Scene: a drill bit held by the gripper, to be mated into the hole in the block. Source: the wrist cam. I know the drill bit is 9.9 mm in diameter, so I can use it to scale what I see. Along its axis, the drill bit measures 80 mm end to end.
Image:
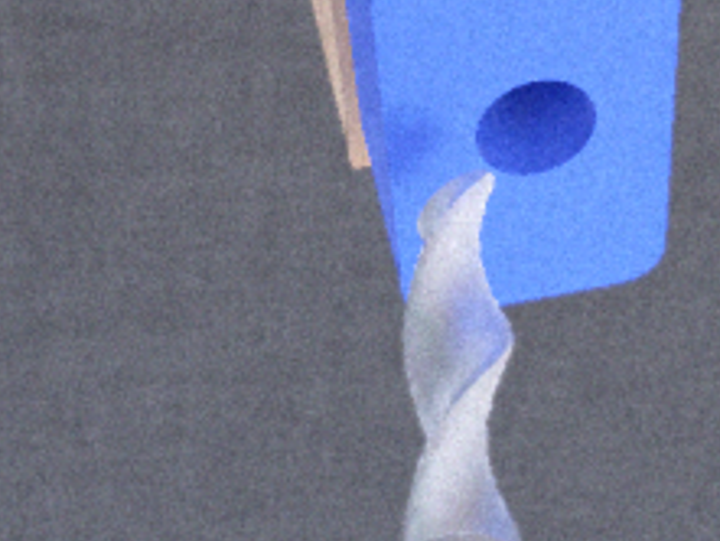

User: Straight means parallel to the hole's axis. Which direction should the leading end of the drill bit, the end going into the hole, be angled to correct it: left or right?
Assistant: left
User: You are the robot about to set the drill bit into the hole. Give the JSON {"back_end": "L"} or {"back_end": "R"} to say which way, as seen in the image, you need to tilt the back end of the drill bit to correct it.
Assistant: {"back_end": "R"}
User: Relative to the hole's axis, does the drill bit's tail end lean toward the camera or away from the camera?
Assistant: Toward
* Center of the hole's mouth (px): [536, 128]
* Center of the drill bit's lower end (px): [455, 202]
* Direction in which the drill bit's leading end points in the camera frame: [-0.02, -0.81, 0.58]
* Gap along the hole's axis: 7.7 mm
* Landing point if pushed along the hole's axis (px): [438, 145]
